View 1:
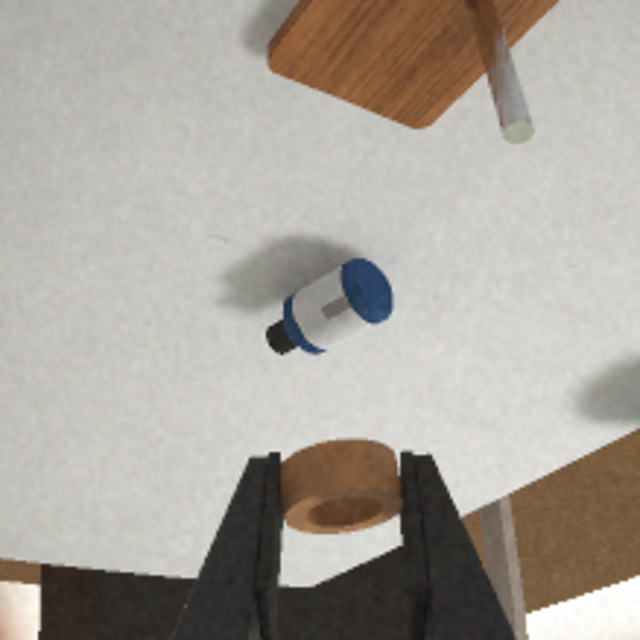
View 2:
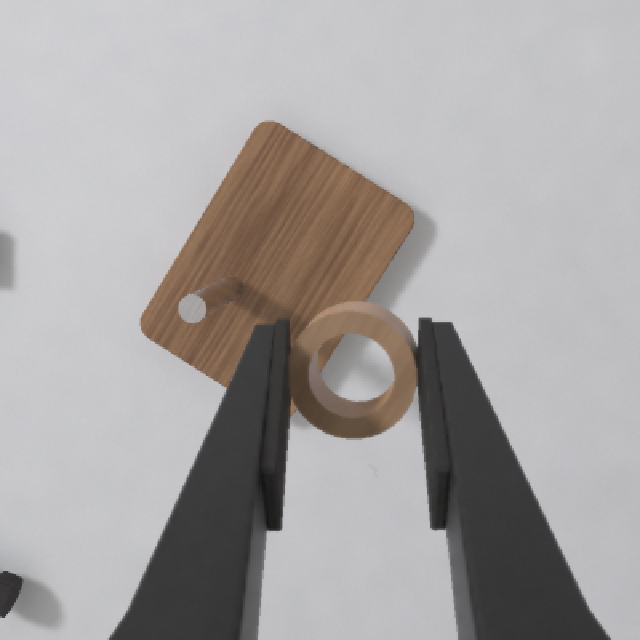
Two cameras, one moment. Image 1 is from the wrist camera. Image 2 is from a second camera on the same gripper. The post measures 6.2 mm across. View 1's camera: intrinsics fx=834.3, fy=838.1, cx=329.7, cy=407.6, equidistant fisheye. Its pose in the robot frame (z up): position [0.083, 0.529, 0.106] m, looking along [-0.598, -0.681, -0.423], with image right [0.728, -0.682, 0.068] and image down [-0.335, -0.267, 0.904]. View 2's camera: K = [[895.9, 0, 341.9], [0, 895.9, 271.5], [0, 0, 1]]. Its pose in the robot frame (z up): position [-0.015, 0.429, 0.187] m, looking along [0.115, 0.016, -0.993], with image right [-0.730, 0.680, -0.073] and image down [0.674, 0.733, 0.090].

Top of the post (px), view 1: x=518, y=133
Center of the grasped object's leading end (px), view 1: x=337, y=464
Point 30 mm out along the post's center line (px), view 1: x=552, y=261
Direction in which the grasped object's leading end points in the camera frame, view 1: [-0.13, -0.87, 0.47]
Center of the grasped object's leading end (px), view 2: x=357, y=361
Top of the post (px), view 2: x=192, y=308
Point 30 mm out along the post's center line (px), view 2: x=152, y=330
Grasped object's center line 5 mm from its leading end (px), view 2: x=353, y=370
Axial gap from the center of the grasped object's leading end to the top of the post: 63.6 mm
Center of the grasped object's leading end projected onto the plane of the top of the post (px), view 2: x=374, y=304
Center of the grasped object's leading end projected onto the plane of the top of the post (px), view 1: x=312, y=143
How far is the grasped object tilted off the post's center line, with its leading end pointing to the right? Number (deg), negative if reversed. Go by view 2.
3
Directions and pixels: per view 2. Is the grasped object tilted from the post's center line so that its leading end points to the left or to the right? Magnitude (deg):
3 degrees right
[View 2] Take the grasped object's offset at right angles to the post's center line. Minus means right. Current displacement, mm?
-39.3 mm
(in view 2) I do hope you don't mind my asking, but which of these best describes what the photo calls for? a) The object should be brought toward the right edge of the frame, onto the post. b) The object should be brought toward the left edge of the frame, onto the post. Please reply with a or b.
b
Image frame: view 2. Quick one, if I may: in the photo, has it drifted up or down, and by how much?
Up, 1.2 mm
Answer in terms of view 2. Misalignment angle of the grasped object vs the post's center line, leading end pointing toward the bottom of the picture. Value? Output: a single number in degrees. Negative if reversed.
-3
